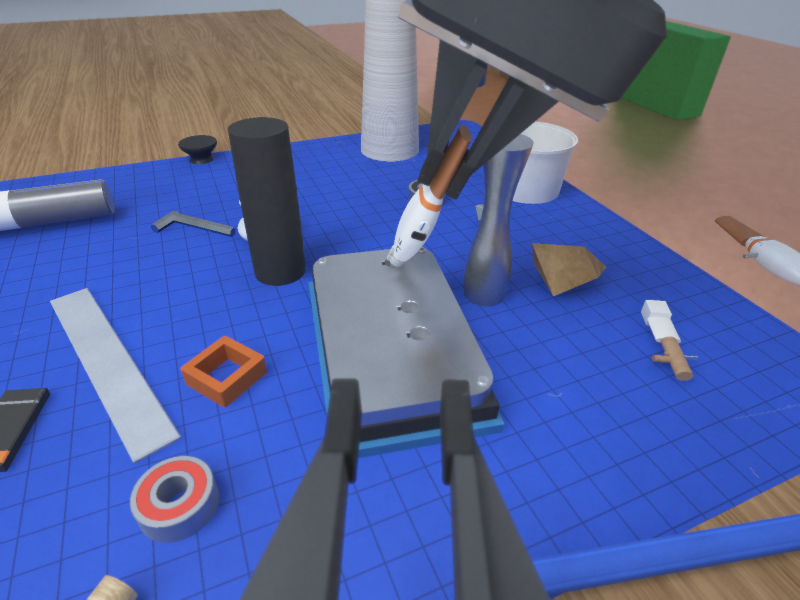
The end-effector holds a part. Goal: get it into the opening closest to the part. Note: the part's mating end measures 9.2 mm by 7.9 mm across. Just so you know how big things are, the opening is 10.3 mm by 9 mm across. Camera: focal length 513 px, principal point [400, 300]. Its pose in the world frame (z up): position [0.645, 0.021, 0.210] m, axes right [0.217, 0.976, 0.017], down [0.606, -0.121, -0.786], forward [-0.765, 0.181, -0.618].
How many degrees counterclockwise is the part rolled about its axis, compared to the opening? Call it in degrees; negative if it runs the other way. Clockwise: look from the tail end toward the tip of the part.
-8
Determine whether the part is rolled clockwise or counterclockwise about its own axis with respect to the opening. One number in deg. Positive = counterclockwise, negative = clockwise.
-8
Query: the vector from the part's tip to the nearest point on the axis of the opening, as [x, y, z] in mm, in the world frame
[-1.7, -1.2, 0.0]
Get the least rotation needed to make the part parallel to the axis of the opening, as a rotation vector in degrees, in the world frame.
[19, -13, 0]
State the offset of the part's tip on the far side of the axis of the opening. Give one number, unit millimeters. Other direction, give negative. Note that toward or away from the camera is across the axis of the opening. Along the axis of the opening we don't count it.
-1.4
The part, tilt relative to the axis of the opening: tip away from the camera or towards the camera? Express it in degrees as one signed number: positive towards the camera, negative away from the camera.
-9
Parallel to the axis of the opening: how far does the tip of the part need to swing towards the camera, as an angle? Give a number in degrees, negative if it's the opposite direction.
9
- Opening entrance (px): [392, 262]
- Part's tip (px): [395, 261]
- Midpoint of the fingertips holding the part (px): [438, 183]
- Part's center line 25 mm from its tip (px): [414, 226]
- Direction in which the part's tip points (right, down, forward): [-0.38, 0.63, 0.68]
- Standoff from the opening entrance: 1.6 mm
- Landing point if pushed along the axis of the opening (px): [395, 263]
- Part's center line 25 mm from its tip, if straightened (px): [396, 219]
